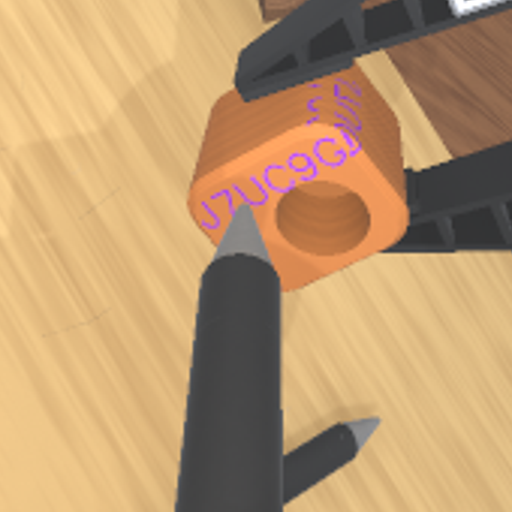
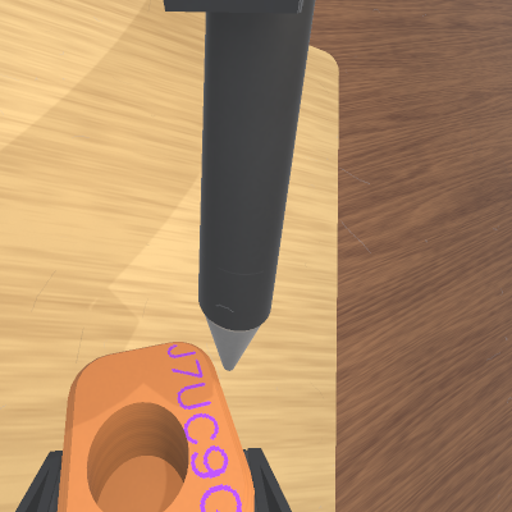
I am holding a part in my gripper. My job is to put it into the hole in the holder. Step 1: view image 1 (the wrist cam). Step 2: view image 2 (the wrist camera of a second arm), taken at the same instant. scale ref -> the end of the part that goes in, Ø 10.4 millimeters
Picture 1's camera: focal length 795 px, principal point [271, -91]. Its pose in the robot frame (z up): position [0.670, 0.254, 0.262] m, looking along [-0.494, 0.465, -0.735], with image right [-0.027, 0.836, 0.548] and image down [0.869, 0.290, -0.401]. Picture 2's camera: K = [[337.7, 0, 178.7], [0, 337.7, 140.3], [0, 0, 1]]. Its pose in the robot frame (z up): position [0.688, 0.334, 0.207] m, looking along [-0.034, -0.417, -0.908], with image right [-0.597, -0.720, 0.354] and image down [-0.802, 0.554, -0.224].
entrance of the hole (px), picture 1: [322, 219]
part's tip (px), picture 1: [244, 208]
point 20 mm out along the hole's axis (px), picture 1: [318, 312]
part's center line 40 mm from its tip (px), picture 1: [232, 448]
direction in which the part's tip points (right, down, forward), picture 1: [0.00, -0.33, 0.94]
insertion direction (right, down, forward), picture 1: [0.09, -0.37, 0.92]
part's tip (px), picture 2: [228, 365]
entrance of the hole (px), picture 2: [138, 454]
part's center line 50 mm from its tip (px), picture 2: [251, 91]
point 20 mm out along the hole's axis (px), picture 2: [133, 364]
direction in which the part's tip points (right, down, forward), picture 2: [0.00, 0.92, 0.39]
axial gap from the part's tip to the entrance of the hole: 11 mm
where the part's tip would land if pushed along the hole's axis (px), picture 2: [226, 410]
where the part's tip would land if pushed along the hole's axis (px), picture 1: [252, 161]
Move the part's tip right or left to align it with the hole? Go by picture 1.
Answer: right
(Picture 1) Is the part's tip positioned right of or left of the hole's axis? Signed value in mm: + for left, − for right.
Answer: 13
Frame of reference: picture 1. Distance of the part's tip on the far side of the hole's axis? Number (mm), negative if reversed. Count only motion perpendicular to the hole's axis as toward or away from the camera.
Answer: -11
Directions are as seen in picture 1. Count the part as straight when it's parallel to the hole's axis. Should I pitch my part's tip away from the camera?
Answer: No.
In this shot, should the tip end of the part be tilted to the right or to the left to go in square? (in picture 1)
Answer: It should be tilted to the right.
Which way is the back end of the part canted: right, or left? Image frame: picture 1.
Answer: It's canted right.
